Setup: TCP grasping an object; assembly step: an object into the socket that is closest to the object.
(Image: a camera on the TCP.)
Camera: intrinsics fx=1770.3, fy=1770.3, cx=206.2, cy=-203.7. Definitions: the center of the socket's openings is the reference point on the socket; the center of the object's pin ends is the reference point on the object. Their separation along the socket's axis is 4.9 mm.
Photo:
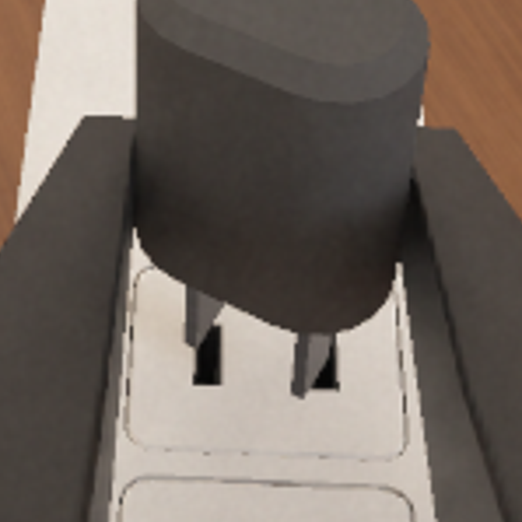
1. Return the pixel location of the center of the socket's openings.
(266, 357)
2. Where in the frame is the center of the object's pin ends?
(256, 351)
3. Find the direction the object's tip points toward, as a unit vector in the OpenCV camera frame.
[-0.03, 0.80, 0.60]
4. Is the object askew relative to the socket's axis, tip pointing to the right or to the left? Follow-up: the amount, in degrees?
Right, 1 degree
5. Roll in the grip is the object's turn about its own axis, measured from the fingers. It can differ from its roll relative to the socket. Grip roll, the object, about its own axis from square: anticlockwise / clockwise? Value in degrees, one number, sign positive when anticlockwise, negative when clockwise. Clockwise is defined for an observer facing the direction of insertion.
-27
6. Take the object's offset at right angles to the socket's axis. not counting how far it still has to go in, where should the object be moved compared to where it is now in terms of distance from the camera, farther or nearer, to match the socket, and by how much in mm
farther, 3.0 mm
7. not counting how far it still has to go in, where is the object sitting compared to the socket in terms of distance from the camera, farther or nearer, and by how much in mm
nearer, 3.0 mm
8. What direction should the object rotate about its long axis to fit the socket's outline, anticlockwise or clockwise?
Anticlockwise
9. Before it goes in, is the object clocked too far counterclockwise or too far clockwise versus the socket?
clockwise
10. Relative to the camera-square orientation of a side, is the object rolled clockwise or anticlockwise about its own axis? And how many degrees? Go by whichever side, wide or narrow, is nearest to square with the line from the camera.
Clockwise, 24 degrees
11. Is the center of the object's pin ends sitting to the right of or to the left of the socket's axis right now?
Left
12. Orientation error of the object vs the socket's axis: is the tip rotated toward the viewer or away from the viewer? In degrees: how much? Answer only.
Away, 1 degree
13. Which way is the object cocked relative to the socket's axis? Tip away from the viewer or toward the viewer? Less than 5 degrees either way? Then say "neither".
neither
